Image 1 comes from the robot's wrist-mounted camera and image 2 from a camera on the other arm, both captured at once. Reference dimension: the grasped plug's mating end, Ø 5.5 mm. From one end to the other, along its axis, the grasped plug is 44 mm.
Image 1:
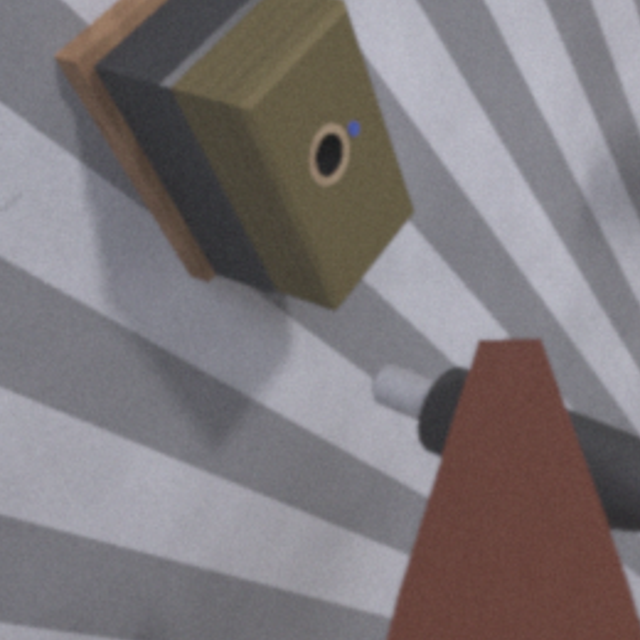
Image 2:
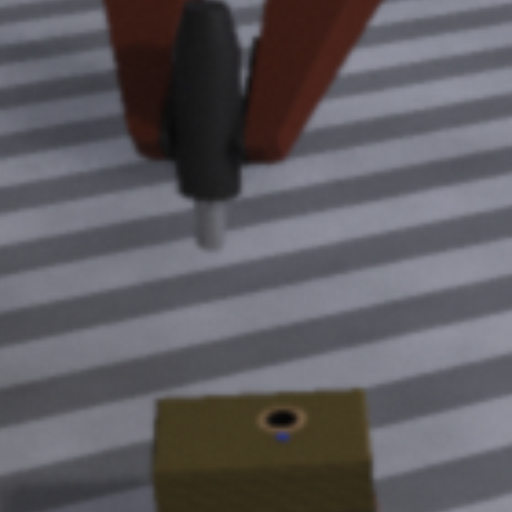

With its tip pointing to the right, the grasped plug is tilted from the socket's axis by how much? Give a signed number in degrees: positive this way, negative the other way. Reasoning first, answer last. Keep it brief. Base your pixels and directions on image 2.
Tip at [210, 247]
30 mm back along its center line: [207, 84]
If it were straight, that would be at [195, 89]
The difference has a component of 11.7 px to the right
At about 5.82 px/mm, that's 11.7 / 5.82 = 2.0 mm
Its tail end leans asin(2.0 / 30) = 4° that way, so its tip points to the left
Final answer: -4

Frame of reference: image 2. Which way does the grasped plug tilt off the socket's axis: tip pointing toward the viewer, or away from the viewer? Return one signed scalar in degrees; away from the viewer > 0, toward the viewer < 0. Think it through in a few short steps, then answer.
If it were straight, the grasped plug would be seen about 63° from end-on
It's seen about 67° from end-on
Its tail end leans 67 - 63 = 4° away from the viewer, so its tip points toward the viewer
Final answer: -4

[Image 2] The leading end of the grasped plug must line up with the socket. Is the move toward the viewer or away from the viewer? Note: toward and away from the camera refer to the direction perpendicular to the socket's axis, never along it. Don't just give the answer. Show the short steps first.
Image 2: tip at [210, 247], socket at [281, 419]
Image 1: tip at [381, 382], socket at [329, 154]
Let g be the gap along the axis, d the offset away from image 2's camera, and s the offset to the right in image 2
s ≈ -10.3 mm
In image 2 it looks 32.2 mm out along the axis: 0.84 g + 0.55 d + 0.01 s = 32.2
In image 1 it looks 12.7 mm out along the axis: 0.8 g - 0.38 d - 0.47 s = 12.7
Solving: g = 21.9 mm, d = 25.3 mm
Final answer: Toward
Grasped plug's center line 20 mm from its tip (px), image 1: [504, 434]
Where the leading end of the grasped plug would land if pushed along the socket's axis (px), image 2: [220, 350]
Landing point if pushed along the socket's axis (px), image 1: [252, 334]

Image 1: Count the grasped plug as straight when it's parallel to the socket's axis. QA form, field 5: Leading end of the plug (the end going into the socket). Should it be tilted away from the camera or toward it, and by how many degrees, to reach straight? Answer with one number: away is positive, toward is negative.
-5°
